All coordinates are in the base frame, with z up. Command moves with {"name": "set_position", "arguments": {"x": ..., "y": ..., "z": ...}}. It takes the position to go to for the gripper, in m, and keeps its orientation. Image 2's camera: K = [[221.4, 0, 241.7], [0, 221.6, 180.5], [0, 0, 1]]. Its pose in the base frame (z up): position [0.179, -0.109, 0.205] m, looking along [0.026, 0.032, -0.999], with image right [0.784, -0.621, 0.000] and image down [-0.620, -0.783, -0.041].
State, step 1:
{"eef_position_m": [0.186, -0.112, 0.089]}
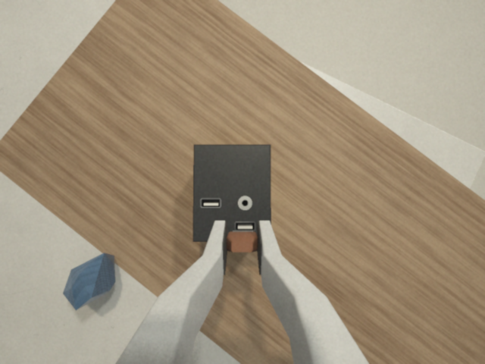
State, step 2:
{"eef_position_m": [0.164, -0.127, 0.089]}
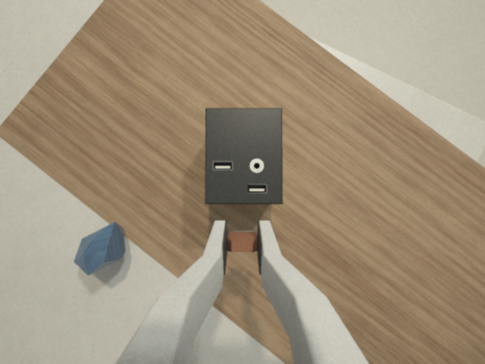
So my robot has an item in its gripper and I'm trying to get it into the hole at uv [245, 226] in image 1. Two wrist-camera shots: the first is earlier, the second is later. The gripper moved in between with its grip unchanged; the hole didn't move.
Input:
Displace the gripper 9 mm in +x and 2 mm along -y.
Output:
{"name": "set_position", "arguments": {"x": 0.173, "y": -0.129, "z": 0.089}}
